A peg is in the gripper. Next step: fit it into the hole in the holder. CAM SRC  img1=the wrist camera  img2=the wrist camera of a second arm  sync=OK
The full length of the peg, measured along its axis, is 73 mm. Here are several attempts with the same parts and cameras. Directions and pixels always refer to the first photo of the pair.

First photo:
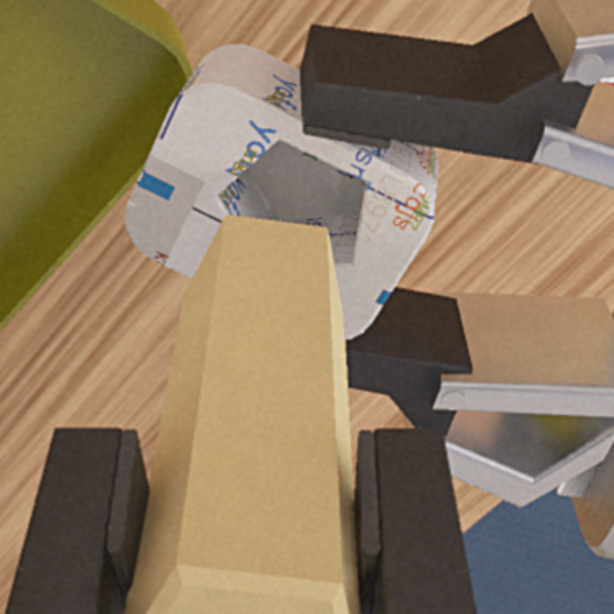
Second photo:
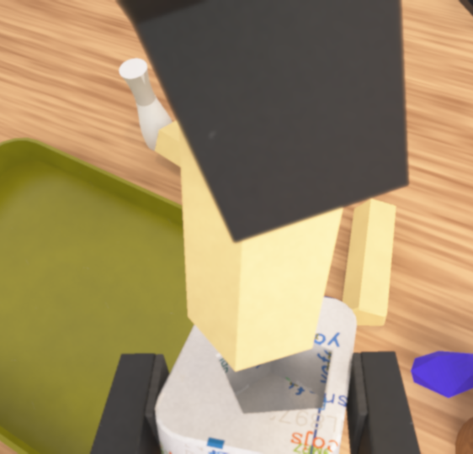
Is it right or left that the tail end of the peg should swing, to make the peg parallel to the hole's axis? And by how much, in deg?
left, 8°

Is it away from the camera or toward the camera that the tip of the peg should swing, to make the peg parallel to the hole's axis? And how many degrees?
toward, 4°
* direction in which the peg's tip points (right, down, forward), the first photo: [0.02, -0.44, 0.90]
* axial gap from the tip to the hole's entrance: 13 mm

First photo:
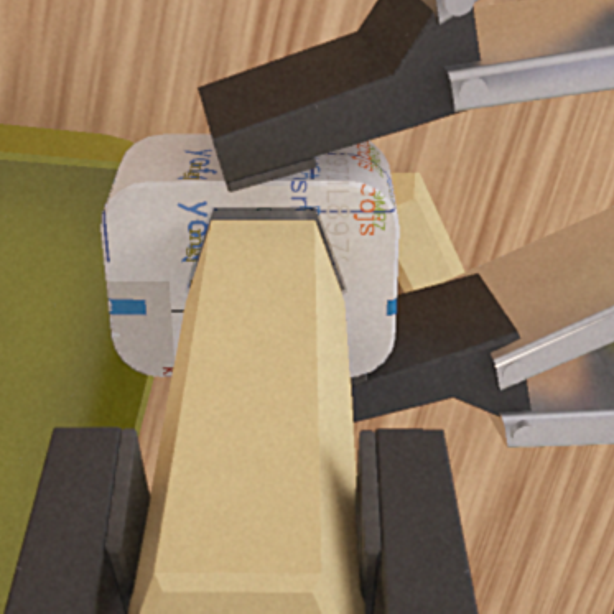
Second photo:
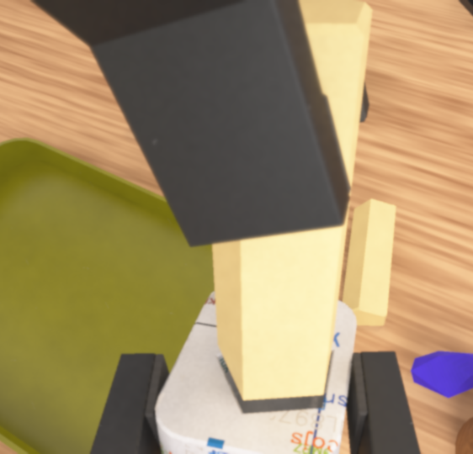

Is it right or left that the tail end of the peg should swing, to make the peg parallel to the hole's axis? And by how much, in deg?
0°

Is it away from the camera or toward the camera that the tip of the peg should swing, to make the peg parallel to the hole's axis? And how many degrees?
0°
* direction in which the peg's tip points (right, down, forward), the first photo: [0.02, -0.44, 0.90]
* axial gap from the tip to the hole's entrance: 2 mm

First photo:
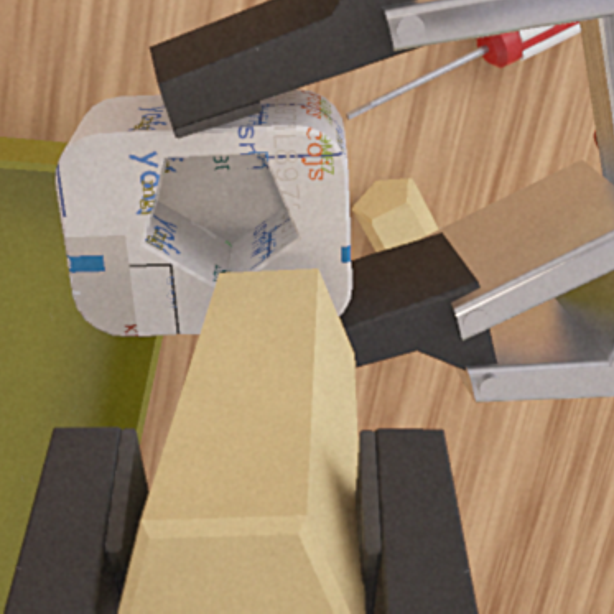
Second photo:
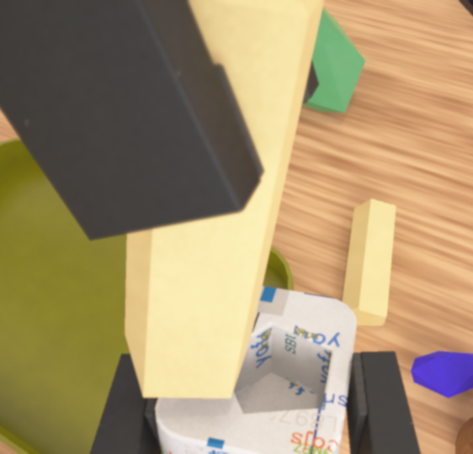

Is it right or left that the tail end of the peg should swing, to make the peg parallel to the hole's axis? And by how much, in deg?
right, 2°

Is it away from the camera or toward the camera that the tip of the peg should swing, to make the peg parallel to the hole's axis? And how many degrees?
toward, 9°
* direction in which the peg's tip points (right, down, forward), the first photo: [0.05, -0.25, 0.97]
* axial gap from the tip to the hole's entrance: 8 mm

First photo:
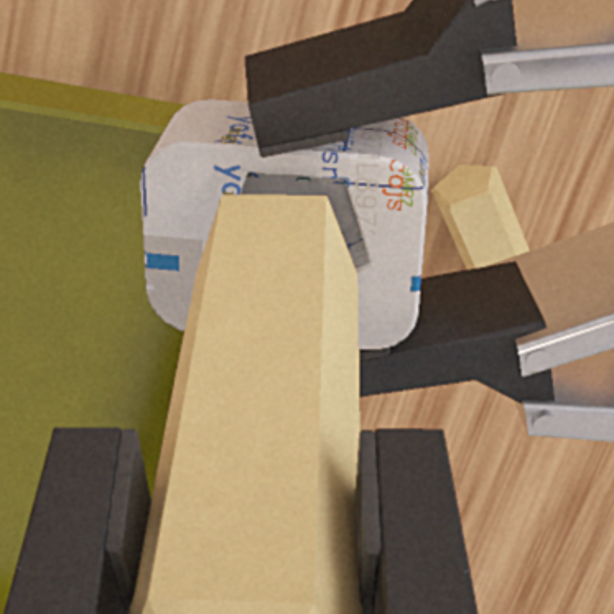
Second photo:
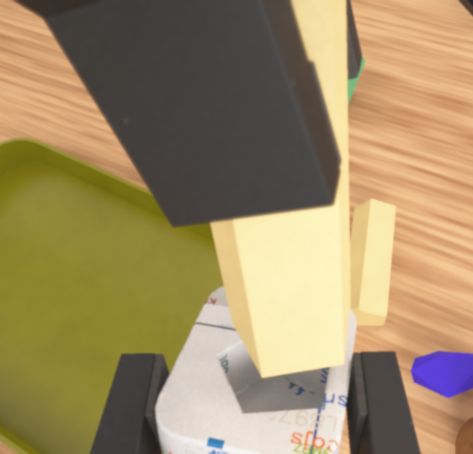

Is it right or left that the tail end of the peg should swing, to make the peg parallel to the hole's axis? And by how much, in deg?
left, 6°

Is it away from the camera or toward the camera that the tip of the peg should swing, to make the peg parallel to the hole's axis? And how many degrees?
away, 5°
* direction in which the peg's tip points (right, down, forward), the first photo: [0.06, -0.54, 0.84]
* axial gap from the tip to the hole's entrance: 10 mm

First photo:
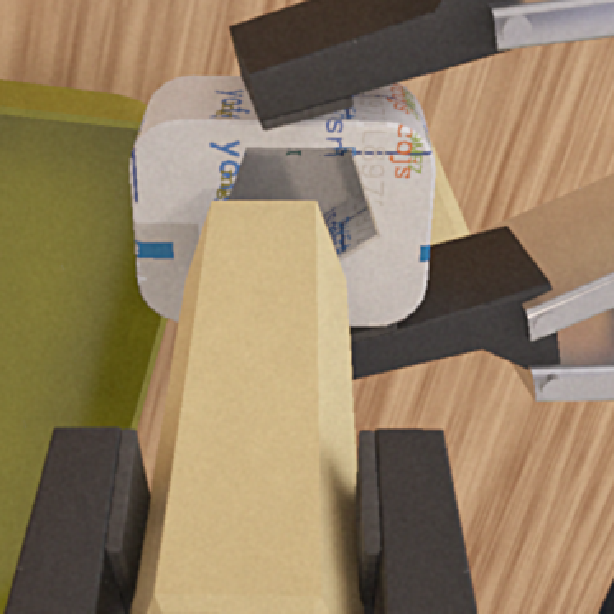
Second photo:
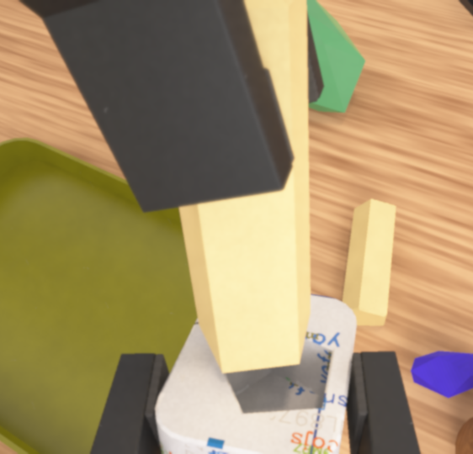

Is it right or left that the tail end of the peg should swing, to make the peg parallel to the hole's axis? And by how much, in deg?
0°

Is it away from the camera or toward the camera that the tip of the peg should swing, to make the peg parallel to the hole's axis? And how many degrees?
away, 4°
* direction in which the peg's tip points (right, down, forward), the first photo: [0.02, -0.52, 0.85]
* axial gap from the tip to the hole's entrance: 4 mm

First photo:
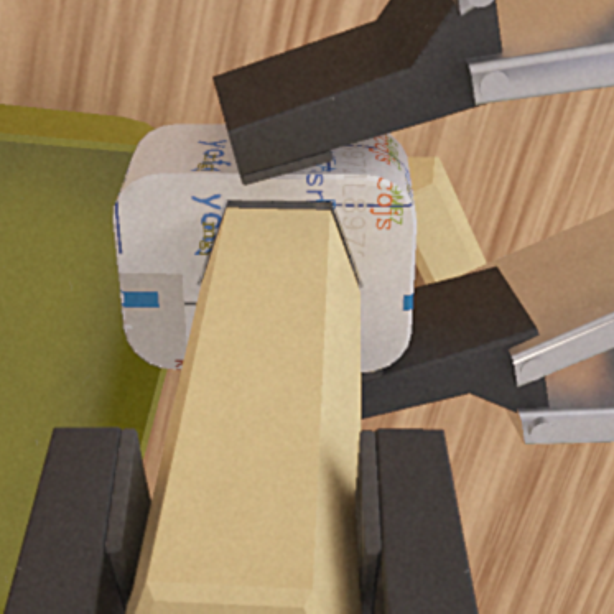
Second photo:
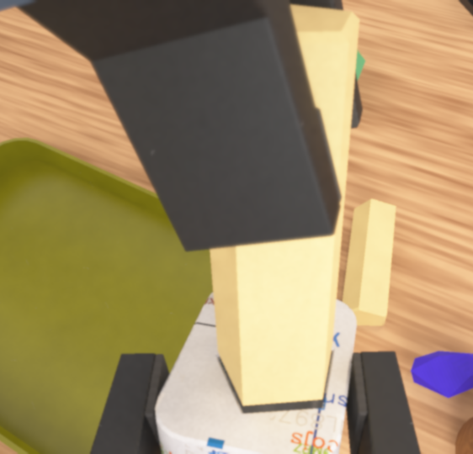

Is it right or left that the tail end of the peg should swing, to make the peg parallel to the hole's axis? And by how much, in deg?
right, 1°

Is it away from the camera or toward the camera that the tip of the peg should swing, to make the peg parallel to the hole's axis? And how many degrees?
away, 2°
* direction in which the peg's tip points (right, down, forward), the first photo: [0.07, -0.49, 0.87]
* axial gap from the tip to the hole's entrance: 1 mm
